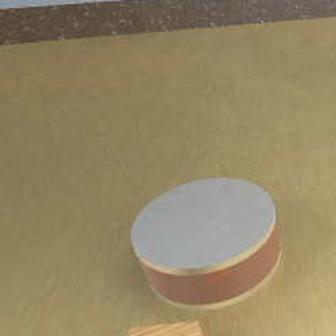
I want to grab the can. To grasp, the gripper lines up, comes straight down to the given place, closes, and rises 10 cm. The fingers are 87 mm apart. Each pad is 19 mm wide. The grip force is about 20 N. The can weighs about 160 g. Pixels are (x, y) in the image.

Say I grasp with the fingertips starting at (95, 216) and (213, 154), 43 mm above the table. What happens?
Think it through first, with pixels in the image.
Way in: clear.
Between the pads: nothing. They close 8 mm short of it.
Answer: The fingers miss it, and close on air.
